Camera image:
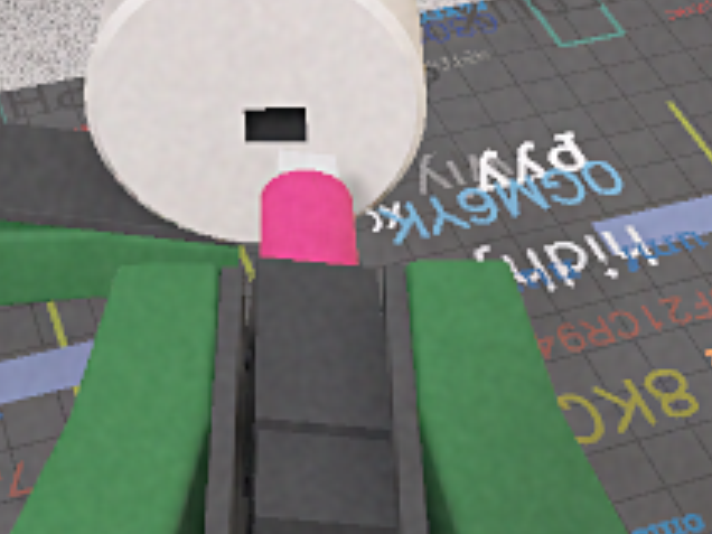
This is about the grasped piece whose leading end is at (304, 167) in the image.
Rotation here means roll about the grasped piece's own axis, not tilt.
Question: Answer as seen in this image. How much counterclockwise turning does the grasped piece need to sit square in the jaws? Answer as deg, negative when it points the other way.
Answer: +9
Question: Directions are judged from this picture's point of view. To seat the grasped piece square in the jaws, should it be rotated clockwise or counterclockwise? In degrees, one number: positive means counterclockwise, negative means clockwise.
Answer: +9
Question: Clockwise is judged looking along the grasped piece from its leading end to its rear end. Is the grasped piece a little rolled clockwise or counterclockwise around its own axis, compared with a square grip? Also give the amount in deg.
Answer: 9 degrees counterclockwise
